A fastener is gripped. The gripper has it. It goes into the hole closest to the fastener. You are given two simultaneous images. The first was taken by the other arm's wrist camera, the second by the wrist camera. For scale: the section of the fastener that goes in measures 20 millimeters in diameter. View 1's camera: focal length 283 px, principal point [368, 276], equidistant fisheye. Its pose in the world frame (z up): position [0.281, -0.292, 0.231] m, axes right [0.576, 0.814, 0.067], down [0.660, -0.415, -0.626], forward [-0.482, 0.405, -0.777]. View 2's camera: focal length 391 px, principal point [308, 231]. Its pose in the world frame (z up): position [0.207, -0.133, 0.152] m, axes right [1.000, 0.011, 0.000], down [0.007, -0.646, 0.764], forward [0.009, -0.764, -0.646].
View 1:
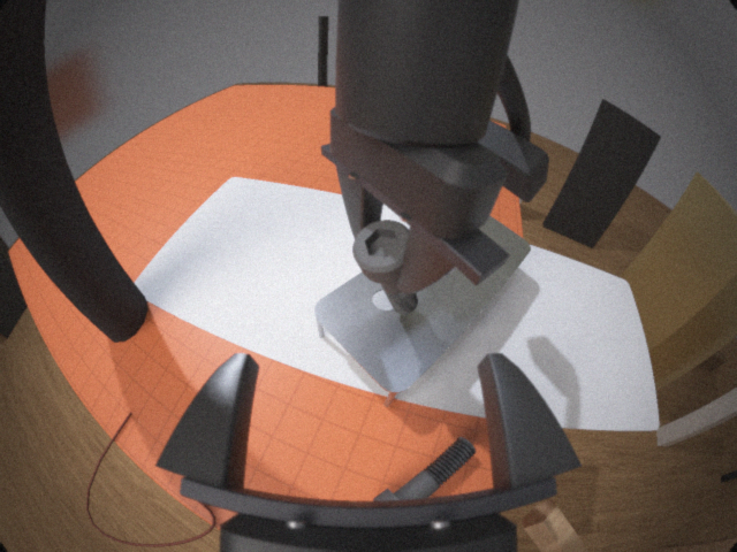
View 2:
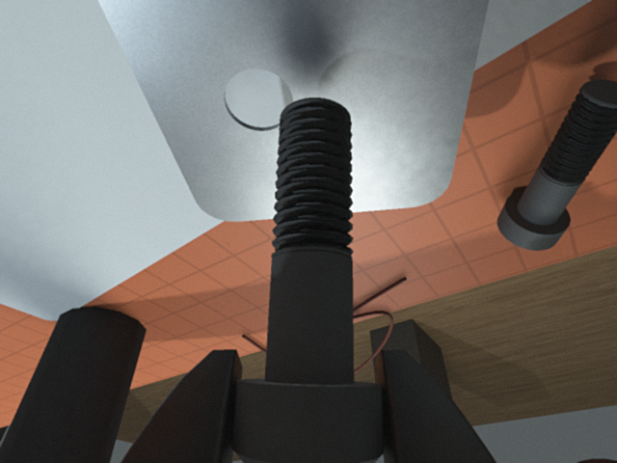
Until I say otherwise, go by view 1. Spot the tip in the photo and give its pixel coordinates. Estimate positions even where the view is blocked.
[404, 302]

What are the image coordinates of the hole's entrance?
[385, 299]

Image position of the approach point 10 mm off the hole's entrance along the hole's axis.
[386, 292]

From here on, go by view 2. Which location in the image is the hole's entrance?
[258, 102]

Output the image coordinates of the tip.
[315, 118]

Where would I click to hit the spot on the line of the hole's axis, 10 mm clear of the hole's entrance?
[255, 121]

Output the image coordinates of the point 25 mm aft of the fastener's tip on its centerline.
[313, 204]

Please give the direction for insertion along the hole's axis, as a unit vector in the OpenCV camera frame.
[0.00, -0.76, 0.65]

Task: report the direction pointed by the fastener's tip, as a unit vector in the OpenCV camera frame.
[0.03, -0.95, 0.32]

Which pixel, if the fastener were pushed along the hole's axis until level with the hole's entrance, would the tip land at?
[314, 92]

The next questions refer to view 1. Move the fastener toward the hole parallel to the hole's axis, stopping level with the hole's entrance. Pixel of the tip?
[401, 312]

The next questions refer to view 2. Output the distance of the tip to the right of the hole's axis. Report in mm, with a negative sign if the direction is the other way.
+16.4

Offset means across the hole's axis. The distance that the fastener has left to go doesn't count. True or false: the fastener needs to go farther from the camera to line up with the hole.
True

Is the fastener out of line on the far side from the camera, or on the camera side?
On the camera side, 5.0 mm.

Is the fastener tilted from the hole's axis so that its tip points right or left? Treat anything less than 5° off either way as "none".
none

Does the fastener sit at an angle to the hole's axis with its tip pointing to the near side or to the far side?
Near side

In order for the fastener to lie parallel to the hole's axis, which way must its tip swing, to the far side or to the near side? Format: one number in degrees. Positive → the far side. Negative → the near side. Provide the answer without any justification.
+22

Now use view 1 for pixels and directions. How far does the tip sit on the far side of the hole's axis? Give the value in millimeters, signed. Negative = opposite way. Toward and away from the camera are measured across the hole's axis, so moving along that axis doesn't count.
-8.0

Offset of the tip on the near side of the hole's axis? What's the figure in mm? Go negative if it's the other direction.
+8.0
